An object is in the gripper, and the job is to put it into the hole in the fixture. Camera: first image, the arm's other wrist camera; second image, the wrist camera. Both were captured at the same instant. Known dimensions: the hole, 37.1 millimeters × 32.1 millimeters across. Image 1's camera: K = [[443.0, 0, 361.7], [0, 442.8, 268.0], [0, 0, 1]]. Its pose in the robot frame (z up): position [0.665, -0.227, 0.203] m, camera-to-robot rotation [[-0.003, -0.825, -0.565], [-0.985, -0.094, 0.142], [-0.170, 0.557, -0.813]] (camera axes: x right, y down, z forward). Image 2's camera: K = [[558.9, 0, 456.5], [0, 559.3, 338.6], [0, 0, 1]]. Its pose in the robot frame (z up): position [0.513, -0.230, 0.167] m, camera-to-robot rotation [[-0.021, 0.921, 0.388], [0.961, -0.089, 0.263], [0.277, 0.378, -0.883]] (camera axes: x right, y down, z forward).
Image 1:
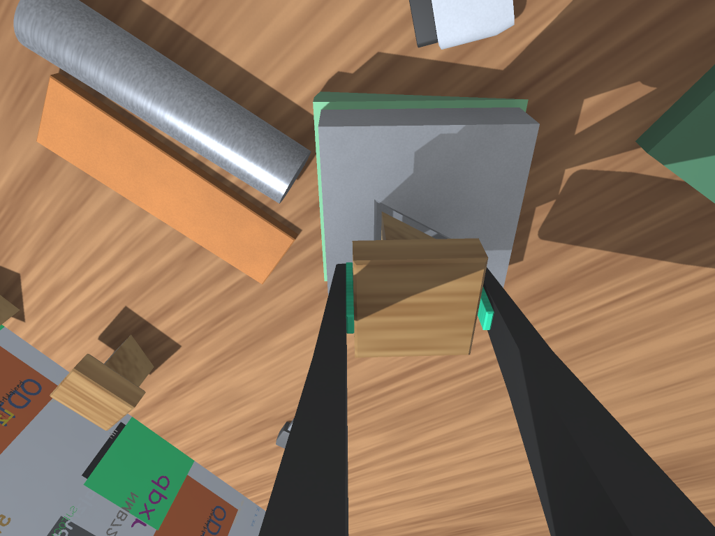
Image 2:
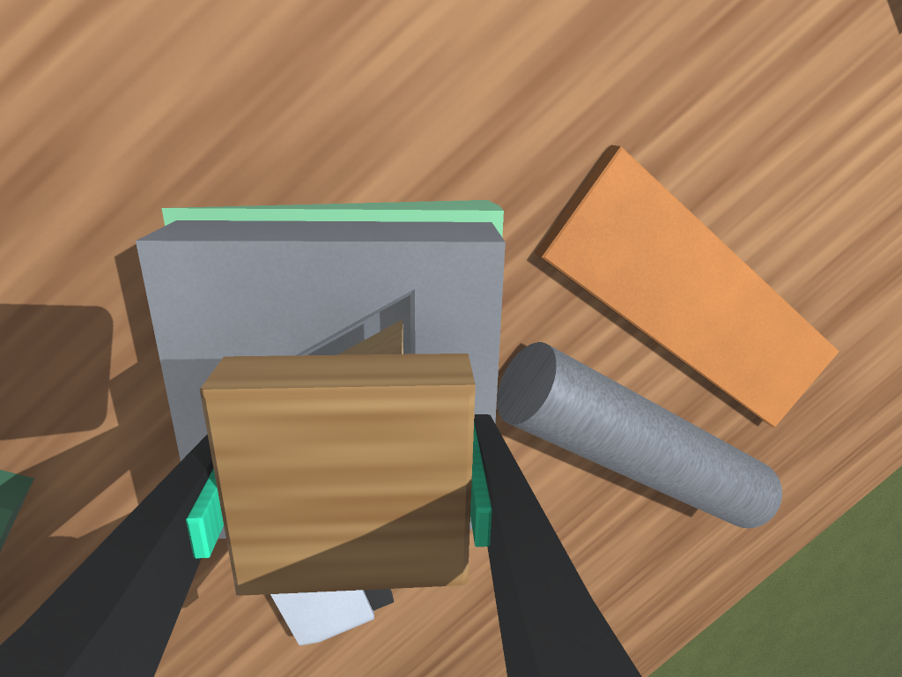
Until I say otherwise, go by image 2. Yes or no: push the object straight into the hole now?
Yes. It's lined up and straight, so guide it straight in.
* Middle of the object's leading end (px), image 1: (402, 244)
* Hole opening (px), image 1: (402, 244)
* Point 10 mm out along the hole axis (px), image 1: (405, 257)
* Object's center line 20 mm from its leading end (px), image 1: (408, 273)
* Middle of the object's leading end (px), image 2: (366, 380)
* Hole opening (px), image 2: (365, 371)
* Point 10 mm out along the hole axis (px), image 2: (361, 392)
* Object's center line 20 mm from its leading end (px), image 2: (358, 426)
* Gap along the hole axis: 2.1 mm
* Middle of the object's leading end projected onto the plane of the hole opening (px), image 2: (366, 375)
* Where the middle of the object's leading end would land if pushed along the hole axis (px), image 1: (401, 241)
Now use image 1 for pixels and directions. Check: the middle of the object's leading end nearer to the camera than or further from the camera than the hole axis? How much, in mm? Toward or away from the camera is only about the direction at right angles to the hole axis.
1.1 mm nearer
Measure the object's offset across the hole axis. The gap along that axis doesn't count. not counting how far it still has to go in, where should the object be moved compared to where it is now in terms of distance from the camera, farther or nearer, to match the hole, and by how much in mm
farther, 1.1 mm
